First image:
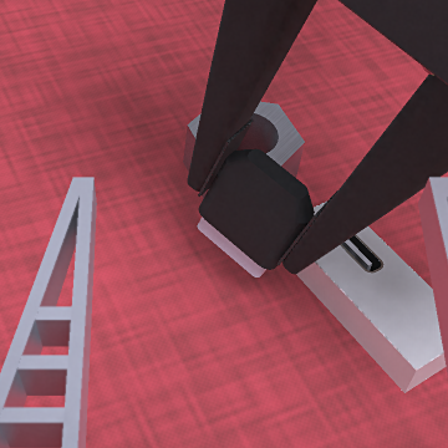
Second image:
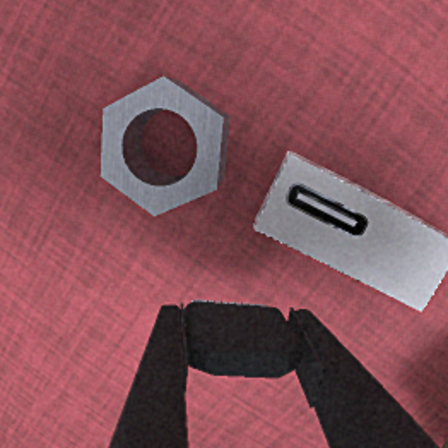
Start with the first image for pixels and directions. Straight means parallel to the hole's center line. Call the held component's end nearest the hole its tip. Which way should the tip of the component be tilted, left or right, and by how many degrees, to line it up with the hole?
Right, 14 degrees
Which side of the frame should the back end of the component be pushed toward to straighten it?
Left
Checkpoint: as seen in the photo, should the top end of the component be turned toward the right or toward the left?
left
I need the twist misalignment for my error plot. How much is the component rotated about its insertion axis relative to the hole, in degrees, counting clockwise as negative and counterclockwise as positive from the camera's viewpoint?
18°
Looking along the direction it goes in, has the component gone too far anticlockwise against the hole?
Yes
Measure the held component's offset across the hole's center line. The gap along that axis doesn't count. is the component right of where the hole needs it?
no
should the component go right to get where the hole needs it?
yes
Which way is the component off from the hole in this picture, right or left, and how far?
Left, 37.8 mm
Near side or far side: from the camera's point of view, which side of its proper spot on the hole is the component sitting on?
Near side
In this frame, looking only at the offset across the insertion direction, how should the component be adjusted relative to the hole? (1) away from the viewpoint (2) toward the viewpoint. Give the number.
1
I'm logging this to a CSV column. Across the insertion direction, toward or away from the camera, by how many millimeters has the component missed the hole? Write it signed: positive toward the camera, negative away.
23.7
